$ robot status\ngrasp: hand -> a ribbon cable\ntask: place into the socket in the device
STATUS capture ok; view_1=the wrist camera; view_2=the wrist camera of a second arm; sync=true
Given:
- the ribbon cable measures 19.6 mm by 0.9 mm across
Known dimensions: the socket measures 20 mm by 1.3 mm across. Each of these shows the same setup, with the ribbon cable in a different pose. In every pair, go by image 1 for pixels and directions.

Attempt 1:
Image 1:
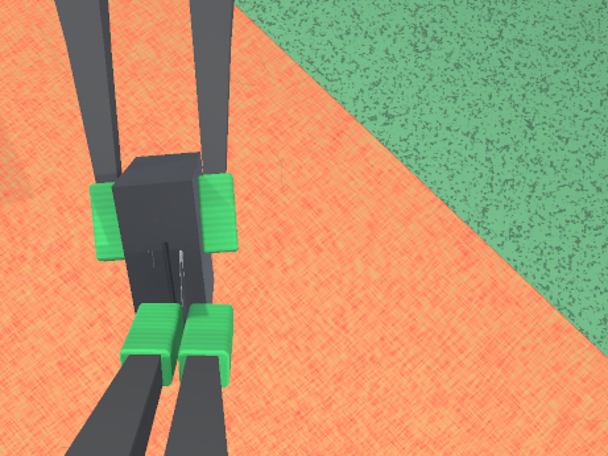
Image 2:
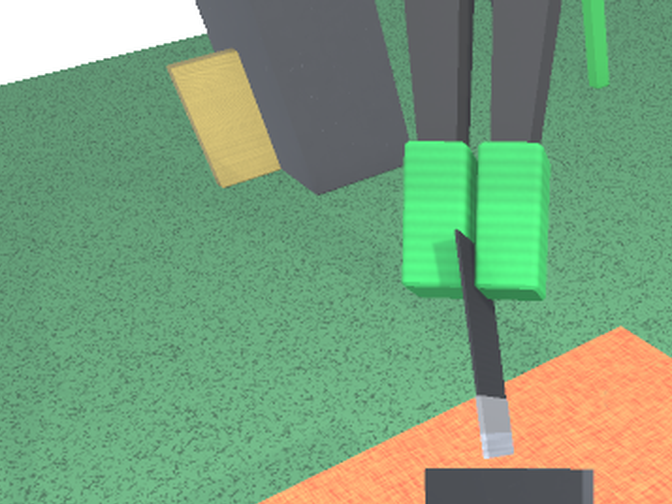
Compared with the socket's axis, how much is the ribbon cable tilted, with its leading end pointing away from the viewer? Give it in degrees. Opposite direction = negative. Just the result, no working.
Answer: 4.7
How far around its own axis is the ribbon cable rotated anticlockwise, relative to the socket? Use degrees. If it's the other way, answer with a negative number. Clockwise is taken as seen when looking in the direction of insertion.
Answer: -4.5
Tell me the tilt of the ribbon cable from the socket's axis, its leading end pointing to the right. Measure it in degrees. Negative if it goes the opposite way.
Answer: -5.2
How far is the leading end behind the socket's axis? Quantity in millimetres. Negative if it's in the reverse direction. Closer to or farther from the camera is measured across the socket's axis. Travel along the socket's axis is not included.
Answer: 0.5
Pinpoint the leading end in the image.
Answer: (182, 283)
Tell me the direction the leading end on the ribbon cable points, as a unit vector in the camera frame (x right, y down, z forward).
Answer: [-0.12, -0.43, 0.90]
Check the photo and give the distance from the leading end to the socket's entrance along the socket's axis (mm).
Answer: 2.1

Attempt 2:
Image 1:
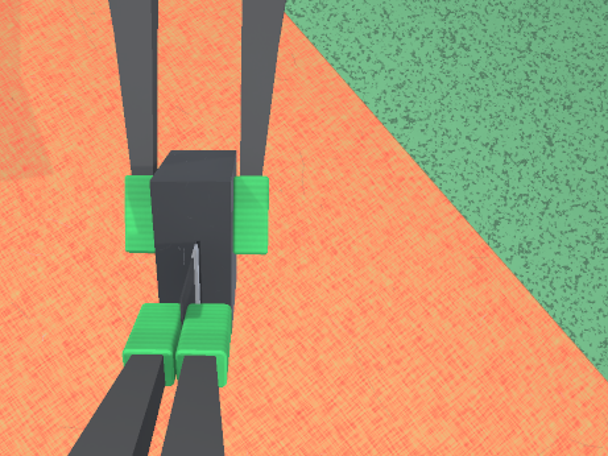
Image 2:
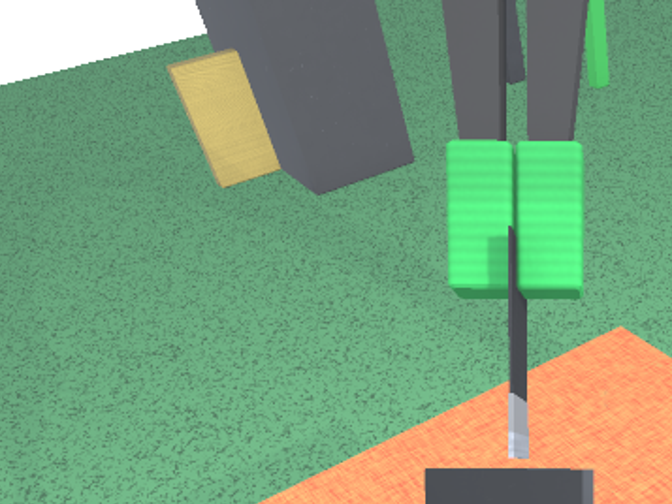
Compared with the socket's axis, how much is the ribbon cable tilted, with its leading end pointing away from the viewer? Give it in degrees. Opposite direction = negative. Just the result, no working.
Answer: 0.0
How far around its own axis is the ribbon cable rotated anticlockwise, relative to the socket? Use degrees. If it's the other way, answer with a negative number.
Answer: 0.0
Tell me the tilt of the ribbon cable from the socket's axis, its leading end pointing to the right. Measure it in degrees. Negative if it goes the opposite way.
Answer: 0.0
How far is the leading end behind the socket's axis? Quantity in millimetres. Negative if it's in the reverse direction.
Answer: 0.0
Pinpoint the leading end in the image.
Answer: (197, 276)
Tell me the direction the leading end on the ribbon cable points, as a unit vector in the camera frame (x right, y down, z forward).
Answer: [0.03, -0.49, 0.87]
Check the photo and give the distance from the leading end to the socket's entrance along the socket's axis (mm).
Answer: 1.7
